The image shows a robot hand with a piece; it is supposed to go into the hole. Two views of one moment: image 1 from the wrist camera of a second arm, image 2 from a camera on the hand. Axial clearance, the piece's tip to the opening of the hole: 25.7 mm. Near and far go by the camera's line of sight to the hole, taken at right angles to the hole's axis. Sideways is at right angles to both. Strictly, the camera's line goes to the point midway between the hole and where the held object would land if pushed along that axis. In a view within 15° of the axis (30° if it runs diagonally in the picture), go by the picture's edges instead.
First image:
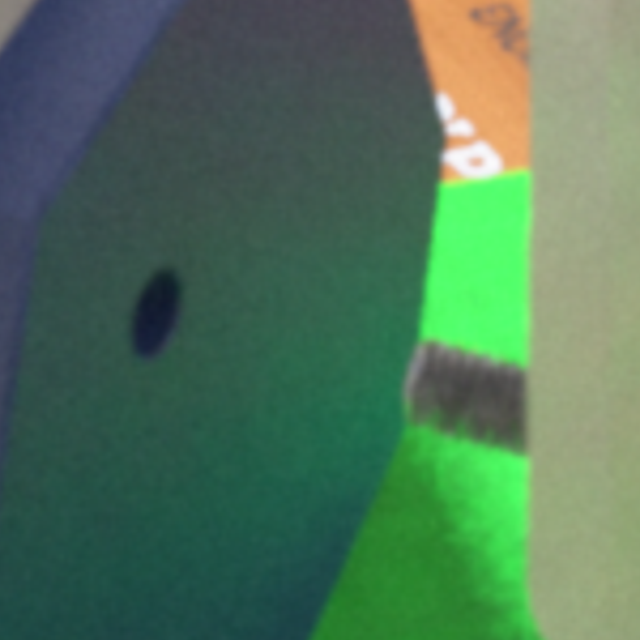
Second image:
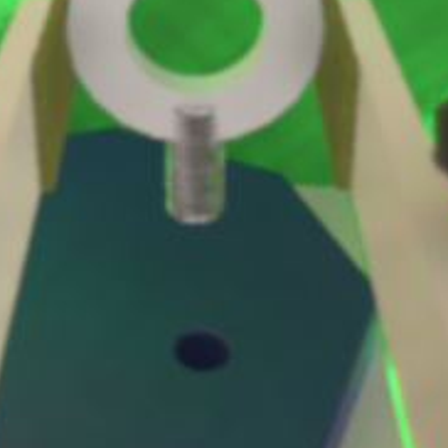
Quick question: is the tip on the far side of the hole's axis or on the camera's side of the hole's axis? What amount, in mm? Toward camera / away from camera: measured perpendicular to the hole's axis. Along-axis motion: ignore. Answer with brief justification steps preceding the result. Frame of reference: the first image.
The first image: tip at (420, 380), hole at (157, 314)
The second image: tip at (195, 207), hole at (202, 349)
Let g be the gap along the axis, d the offset away from the first image's camera, and s the offset downward in the first image
s ≈ -1.3 mm
In the first image it looks 23.4 mm out along the axis: 0.87 g + 0.49 d = 23.4
In the second image it looks -2.4 mm across the axis (right is positive): -0.8 d + 0.6 s = -2.4
Solving: g = 25.8 mm, d = 2.0 mm
Answer: far side, 2.0 mm
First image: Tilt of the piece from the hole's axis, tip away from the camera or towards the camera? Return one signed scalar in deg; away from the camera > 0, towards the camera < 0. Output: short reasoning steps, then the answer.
If it were straight, the piece would be seen about 69° from end-on
It's seen about 73° from end-on
Its back end leans 73 - 69 = 4° away from the camera, so its tip points towards the camera
Answer: -4
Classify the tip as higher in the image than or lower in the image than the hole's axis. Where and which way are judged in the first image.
higher
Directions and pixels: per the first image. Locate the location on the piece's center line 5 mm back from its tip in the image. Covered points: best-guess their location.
(474, 396)
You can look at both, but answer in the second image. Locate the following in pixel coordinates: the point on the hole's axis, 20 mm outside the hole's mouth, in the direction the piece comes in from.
(210, 242)
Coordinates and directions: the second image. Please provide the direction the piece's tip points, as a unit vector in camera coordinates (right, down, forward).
[0.00, 0.91, 0.42]
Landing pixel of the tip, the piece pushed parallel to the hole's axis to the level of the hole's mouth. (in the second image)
(186, 346)
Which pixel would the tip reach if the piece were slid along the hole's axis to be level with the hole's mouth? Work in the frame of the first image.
(172, 304)
